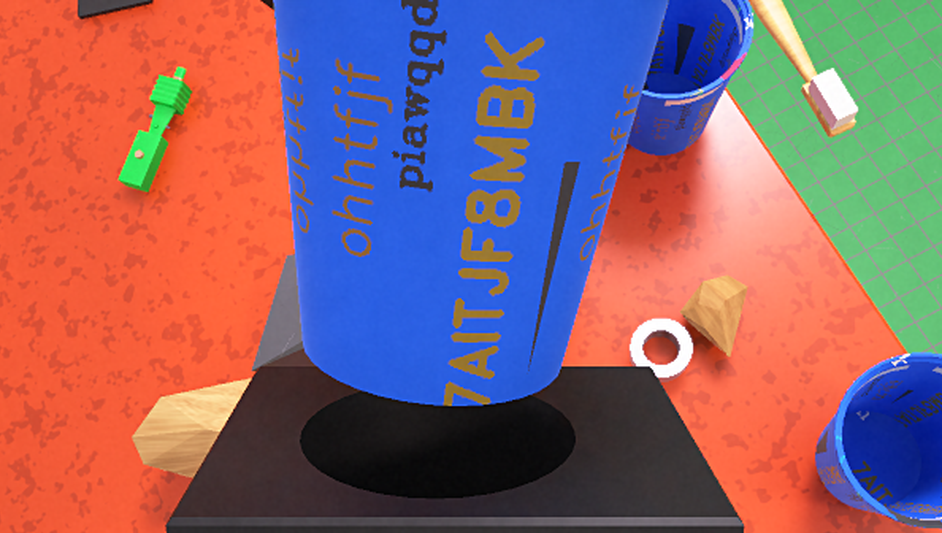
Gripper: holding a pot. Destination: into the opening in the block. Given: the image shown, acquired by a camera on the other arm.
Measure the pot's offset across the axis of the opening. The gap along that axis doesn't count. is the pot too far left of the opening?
yes
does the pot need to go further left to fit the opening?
no
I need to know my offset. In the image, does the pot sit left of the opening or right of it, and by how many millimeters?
Left of it, 0.6 mm
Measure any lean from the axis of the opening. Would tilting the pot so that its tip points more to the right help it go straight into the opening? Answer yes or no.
yes
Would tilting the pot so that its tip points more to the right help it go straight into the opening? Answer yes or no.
yes
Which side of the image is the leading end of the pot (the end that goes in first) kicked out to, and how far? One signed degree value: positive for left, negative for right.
6°
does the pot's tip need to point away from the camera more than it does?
no
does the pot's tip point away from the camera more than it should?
yes
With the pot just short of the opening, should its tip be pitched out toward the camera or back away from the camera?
Out toward the camera
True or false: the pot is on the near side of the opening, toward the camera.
False
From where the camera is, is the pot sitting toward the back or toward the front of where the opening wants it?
back
